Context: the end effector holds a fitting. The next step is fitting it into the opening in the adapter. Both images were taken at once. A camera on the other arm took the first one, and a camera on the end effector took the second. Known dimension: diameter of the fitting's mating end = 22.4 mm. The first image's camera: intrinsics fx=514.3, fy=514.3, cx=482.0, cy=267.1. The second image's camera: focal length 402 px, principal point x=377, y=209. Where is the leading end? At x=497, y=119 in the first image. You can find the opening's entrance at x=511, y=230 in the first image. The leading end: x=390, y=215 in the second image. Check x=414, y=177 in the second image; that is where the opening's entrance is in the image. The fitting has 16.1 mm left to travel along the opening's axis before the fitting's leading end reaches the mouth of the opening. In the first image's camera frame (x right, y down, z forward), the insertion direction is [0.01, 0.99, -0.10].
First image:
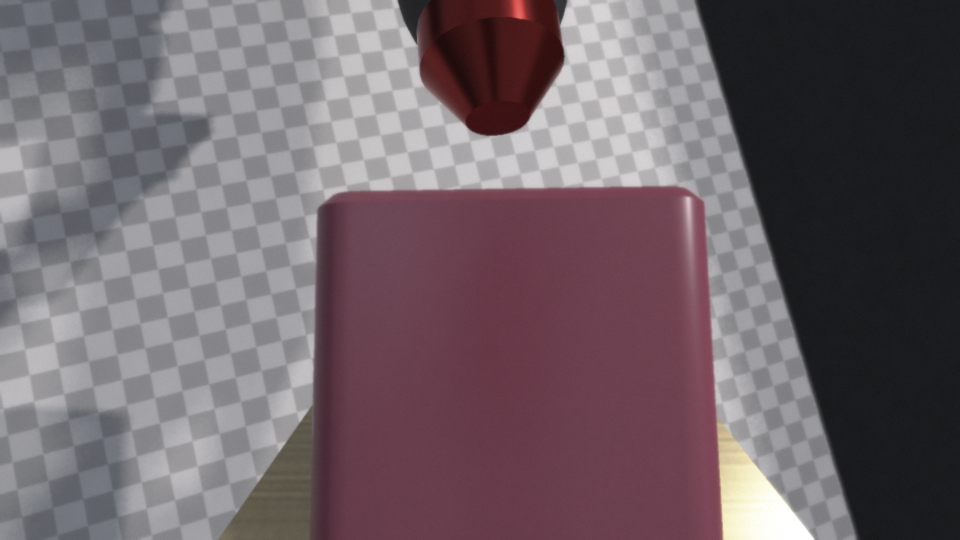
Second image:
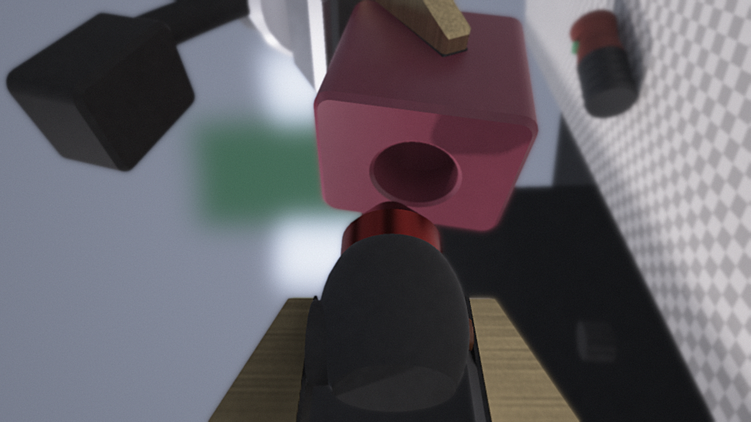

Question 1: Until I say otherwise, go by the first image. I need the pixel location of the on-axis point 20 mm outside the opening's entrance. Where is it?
x=509, y=106
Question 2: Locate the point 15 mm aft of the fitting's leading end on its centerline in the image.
x=488, y=34
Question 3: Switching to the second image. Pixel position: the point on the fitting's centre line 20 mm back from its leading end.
x=391, y=286
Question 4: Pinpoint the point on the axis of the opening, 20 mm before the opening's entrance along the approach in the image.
x=406, y=236
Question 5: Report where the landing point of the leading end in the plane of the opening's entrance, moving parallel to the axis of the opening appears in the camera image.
x=398, y=169
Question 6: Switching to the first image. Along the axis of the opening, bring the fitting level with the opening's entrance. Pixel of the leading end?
x=499, y=225
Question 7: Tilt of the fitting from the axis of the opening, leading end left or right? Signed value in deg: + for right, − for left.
+5
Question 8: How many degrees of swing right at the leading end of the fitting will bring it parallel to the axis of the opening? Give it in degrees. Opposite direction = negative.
-5
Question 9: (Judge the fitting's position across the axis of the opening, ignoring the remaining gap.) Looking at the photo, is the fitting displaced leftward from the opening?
Yes
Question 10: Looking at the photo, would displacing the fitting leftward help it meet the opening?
No
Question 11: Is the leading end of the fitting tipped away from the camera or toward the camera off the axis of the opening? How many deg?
8 degrees toward
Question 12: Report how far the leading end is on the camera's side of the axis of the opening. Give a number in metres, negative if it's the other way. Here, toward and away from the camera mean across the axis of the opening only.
+0.0046
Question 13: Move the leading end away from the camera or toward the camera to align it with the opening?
away
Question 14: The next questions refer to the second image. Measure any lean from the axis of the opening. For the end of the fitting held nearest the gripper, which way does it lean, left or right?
right
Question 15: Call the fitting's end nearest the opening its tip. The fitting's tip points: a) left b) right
a
